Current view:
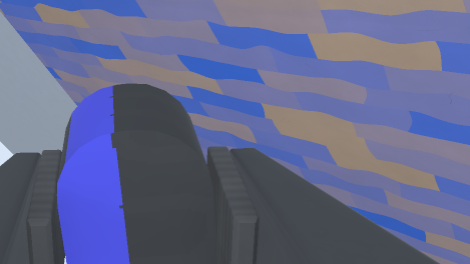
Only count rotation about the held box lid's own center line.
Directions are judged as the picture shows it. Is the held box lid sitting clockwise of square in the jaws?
no
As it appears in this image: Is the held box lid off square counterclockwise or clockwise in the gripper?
counterclockwise
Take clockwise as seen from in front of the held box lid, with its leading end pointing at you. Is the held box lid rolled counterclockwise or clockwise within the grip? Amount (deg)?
5° clockwise
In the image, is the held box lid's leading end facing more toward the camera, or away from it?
away
